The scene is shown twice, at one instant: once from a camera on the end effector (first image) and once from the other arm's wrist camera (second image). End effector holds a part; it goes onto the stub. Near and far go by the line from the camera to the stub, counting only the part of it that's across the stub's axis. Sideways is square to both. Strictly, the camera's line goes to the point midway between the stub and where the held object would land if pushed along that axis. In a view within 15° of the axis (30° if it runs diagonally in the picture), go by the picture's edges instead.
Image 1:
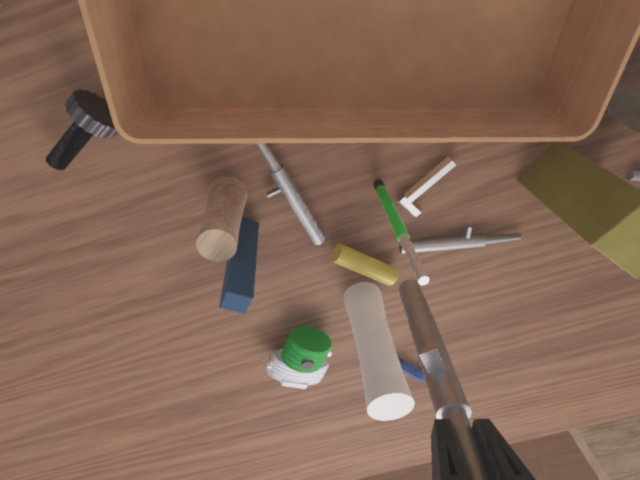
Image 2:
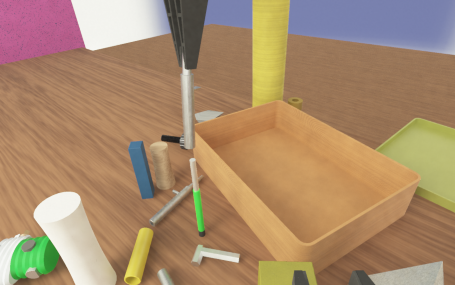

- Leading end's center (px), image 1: (409, 288)
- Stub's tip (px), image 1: (423, 280)
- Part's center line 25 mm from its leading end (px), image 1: (421, 322)
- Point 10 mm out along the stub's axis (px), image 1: (430, 294)
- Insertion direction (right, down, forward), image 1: [-0.09, -0.58, 0.81]
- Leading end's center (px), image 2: (190, 146)
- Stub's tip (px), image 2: (192, 159)
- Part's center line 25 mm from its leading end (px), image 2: (189, 122)
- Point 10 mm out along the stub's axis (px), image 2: (191, 151)
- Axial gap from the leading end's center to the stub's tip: 8.0 mm
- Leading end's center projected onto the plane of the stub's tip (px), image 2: (190, 153)
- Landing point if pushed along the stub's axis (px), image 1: (404, 277)
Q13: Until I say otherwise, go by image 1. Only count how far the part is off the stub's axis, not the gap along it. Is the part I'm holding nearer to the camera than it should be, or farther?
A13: It's nearer than it should be.
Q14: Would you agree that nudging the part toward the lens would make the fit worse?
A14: Yes
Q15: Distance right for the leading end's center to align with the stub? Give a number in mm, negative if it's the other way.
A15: 7.9
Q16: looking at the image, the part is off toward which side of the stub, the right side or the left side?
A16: the left side
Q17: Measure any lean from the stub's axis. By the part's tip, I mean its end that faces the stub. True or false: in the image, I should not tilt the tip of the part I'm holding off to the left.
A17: False
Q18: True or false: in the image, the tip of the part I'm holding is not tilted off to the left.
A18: True
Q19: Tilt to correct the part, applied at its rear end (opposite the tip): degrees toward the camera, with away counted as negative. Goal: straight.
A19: -8.4°
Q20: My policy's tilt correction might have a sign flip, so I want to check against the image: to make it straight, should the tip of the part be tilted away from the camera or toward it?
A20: The tip should be tilted toward the camera.
